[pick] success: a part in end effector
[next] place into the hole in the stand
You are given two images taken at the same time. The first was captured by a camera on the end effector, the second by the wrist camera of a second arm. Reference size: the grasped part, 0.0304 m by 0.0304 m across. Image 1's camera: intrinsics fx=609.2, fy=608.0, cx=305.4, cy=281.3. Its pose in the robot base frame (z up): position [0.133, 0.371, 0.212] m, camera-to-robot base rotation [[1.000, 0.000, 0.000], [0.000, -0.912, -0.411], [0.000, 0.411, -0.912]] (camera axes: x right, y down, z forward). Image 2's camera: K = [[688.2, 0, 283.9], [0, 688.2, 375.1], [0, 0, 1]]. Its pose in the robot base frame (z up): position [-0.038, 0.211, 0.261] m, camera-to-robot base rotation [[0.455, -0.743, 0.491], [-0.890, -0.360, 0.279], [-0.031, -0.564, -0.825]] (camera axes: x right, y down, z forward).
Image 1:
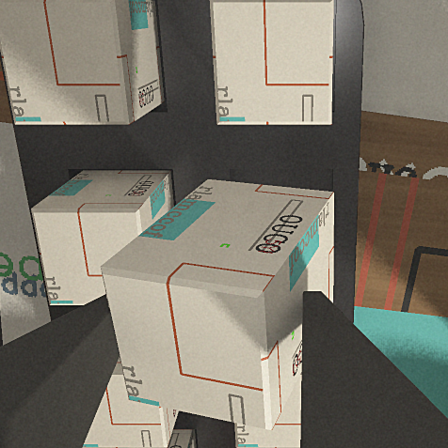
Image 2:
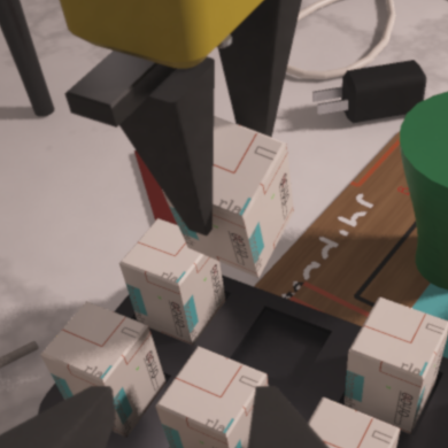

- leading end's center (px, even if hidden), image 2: (241, 231)
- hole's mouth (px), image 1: (281, 218)
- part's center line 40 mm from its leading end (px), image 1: (200, 336)

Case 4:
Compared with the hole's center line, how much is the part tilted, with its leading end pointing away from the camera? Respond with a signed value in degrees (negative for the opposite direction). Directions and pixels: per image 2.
+18

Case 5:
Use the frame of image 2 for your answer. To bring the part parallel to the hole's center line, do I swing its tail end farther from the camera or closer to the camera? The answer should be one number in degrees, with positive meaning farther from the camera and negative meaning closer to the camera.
+18

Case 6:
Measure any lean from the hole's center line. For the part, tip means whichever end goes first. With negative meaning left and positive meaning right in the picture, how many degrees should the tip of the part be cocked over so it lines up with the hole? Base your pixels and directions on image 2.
-4°

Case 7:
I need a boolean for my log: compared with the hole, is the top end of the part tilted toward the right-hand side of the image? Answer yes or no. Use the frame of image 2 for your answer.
no
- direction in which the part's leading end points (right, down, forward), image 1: [0.30, -0.49, 0.82]
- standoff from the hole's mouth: 63.8 mm
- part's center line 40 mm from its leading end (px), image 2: (225, 172)

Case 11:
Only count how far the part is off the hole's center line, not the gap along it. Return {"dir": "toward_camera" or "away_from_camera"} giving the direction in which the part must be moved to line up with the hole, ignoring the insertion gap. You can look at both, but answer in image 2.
{"dir": "toward_camera"}
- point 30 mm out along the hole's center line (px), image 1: (278, 250)
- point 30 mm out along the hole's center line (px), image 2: (278, 302)
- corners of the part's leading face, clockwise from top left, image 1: (213, 181), (331, 193), (330, 302), (223, 286)

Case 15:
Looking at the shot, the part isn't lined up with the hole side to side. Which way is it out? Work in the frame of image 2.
Left

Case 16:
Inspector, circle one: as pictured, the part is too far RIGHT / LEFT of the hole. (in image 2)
Left
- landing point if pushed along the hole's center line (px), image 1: (282, 176)
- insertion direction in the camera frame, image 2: [0.03, 0.56, 0.83]
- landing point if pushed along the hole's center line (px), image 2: (252, 333)
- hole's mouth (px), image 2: (281, 345)
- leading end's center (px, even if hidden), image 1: (273, 243)

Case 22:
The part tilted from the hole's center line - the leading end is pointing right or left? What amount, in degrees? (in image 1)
right, 16°

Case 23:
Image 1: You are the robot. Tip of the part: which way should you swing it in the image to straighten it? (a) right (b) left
b
